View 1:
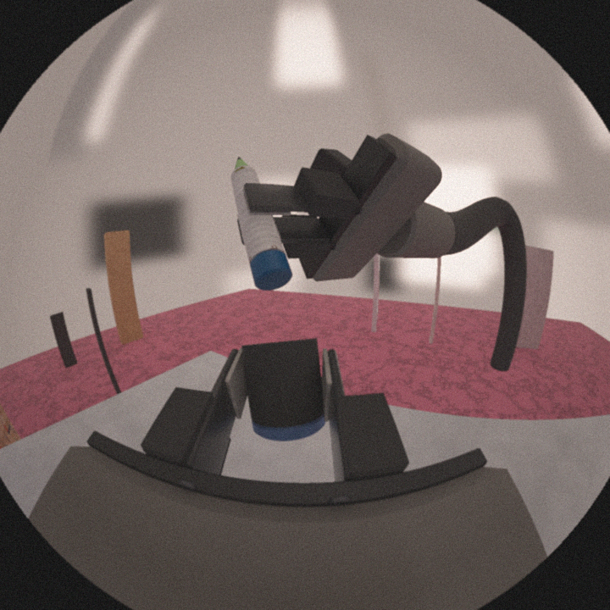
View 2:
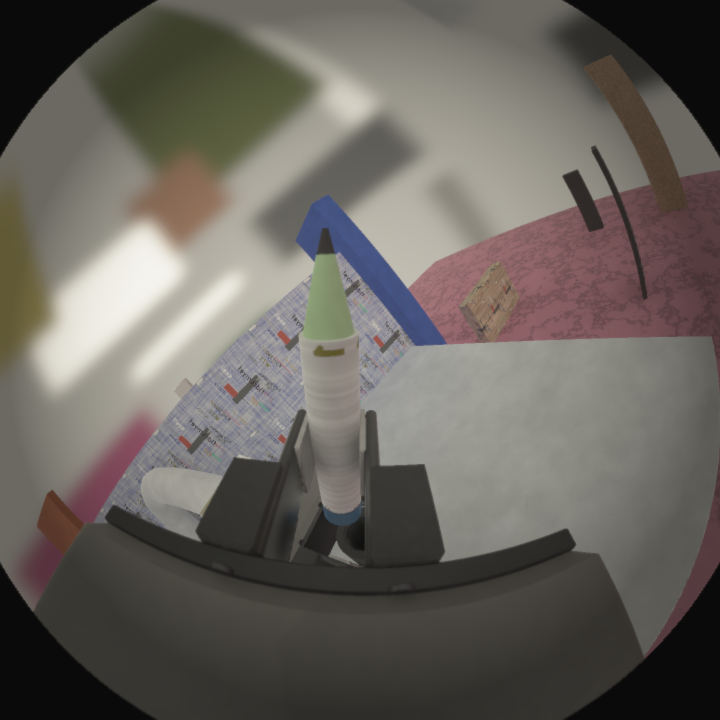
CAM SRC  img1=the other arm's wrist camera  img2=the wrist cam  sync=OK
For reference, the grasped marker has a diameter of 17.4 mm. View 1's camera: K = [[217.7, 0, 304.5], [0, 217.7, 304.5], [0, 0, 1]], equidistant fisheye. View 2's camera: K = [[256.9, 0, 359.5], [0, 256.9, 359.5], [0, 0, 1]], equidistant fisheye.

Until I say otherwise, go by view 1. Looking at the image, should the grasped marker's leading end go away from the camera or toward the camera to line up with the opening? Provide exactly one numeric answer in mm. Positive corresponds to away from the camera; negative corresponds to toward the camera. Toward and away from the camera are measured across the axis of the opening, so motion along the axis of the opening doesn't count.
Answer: 3

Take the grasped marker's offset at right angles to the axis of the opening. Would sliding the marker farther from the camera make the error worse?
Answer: No

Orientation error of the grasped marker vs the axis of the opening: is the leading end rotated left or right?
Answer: right

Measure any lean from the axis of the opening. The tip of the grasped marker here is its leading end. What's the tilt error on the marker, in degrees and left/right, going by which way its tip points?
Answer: 11° right

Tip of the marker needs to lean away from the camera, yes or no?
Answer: Yes

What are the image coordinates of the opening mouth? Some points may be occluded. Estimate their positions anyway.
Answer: (279, 342)

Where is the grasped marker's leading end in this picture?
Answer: (274, 281)

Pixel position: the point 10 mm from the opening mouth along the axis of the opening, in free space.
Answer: (277, 319)

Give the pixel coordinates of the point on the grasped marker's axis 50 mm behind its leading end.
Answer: (252, 207)

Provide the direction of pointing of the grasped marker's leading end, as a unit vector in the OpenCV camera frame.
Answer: [0.32, 0.88, -0.34]

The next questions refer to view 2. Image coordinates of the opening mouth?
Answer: (364, 532)

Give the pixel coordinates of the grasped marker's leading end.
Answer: (342, 511)

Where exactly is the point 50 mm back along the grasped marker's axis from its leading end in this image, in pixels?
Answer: (335, 431)

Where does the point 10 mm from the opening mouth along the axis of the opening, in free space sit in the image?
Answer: (359, 525)

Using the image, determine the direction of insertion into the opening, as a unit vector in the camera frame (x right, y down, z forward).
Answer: [0.30, 0.84, 0.46]

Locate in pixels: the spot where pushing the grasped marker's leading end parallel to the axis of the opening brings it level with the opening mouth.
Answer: (359, 531)

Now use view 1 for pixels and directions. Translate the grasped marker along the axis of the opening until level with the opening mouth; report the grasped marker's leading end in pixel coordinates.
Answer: (279, 342)

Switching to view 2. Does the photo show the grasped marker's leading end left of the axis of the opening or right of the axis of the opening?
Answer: left

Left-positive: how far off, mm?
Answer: 3 mm

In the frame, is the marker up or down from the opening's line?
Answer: It's up from the line in the frame.

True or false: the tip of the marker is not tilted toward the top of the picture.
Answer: True

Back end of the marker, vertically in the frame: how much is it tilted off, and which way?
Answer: 6°, up
